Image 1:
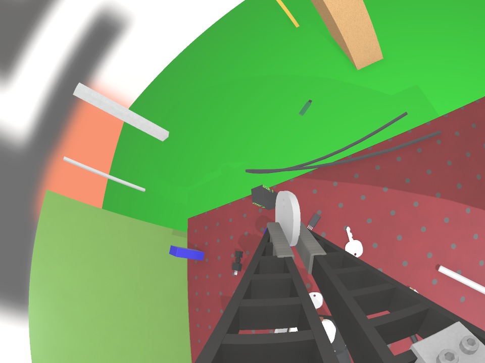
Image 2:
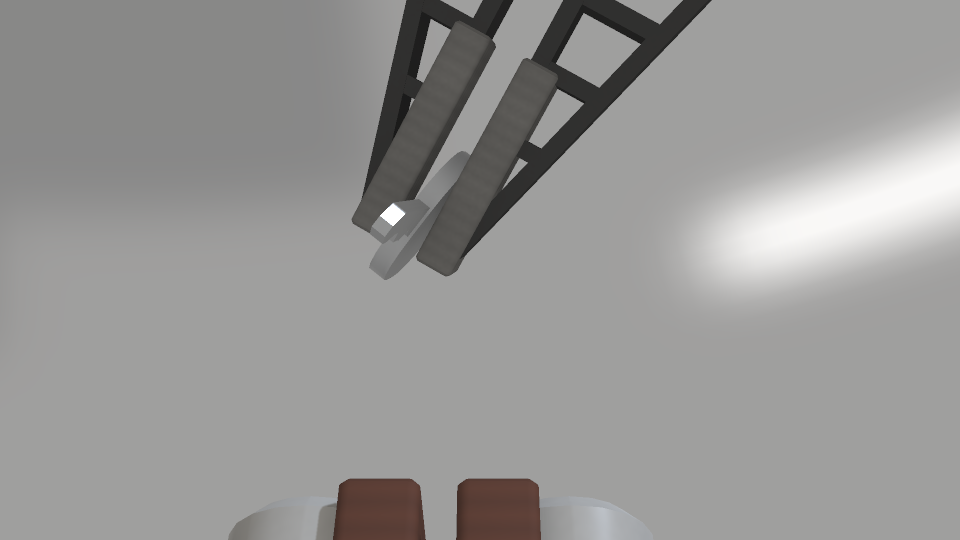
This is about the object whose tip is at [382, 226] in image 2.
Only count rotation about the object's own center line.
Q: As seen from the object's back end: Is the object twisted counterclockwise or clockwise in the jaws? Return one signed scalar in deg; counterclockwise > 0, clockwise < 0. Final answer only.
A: 9
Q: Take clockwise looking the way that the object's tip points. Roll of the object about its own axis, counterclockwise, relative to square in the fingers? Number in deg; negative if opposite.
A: 9
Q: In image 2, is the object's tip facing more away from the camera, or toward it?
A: toward
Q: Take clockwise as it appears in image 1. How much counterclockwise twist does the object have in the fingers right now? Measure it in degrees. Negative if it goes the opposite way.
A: 9
